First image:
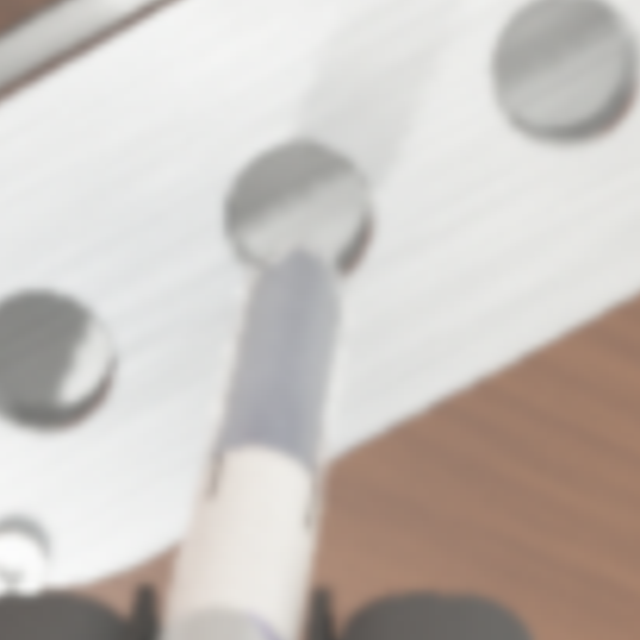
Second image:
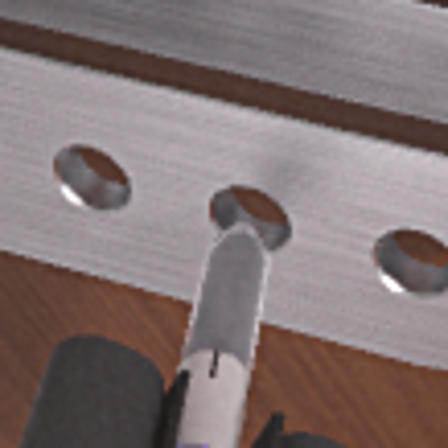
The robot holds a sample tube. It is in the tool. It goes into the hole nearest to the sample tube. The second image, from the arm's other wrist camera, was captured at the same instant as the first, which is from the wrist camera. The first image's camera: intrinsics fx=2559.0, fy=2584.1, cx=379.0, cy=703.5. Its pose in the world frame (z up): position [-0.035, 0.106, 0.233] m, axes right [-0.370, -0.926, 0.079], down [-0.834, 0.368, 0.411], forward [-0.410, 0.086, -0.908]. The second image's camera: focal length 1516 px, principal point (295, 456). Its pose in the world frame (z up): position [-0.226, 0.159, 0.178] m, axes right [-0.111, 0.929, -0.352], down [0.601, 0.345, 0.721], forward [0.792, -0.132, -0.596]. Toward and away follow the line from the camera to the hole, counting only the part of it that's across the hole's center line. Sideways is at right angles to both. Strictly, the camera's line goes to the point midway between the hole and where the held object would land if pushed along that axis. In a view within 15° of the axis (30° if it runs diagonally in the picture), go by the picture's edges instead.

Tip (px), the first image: (307, 245)
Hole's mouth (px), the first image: (299, 218)
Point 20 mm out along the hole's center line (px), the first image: (314, 287)
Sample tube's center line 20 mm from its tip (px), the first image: (278, 392)
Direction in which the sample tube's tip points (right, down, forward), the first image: [0.08, -0.65, 0.76]
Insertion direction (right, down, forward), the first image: [-0.08, -0.41, 0.91]
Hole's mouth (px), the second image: (250, 221)
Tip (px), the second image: (243, 227)
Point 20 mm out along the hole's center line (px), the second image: (191, 320)
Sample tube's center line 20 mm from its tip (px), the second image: (226, 314)
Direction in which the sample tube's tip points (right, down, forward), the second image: [0.08, -0.65, 0.76]
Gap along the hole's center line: 2.9 mm
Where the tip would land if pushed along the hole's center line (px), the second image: (252, 214)
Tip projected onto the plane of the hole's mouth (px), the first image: (305, 236)
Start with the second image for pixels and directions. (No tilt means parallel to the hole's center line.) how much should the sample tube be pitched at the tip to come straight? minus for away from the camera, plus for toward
+16°
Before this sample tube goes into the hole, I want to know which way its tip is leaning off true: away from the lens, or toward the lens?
Away from the lens
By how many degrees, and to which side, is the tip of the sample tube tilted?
10° to the left
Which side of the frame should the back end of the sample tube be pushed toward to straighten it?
Left
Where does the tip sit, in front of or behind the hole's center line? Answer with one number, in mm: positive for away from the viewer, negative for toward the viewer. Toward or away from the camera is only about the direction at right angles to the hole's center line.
-1.4
